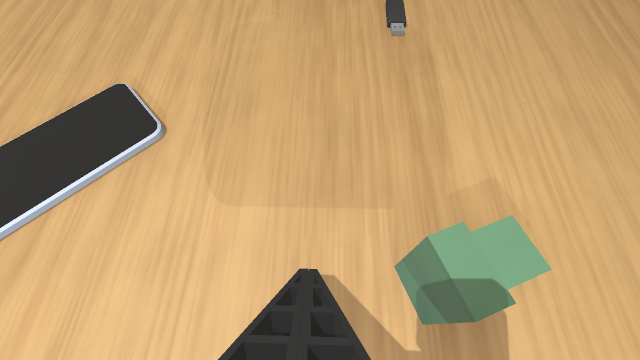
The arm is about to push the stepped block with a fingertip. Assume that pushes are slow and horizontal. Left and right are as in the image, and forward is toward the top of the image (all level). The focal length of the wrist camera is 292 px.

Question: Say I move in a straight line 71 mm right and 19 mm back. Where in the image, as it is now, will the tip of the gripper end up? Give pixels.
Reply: (450, 312)

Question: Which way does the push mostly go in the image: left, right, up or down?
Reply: right

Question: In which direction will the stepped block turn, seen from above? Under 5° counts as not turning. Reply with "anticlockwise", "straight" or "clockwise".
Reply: anticlockwise

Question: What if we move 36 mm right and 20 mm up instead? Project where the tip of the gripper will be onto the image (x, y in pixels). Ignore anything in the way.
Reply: (383, 265)

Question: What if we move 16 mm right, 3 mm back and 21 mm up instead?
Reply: (340, 272)

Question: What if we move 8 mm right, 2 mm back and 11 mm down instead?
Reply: (324, 280)
